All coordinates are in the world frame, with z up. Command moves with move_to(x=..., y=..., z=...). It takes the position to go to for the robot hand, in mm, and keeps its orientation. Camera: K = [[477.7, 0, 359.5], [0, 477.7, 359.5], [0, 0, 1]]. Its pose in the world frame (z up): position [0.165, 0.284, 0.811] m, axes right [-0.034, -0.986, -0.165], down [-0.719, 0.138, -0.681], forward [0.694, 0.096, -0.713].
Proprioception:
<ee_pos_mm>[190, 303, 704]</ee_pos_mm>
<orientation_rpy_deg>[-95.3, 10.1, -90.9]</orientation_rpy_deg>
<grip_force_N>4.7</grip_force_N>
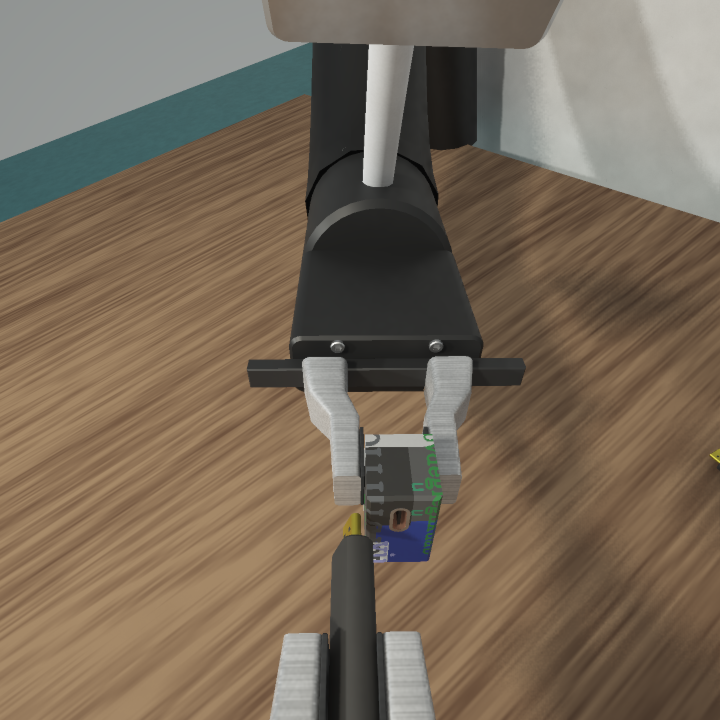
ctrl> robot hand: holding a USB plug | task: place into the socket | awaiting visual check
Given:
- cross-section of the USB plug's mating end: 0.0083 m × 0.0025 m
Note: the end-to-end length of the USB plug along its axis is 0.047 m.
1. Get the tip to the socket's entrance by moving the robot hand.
move_to(x=190, y=291, z=702)
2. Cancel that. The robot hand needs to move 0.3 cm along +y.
move_to(x=190, y=306, z=704)
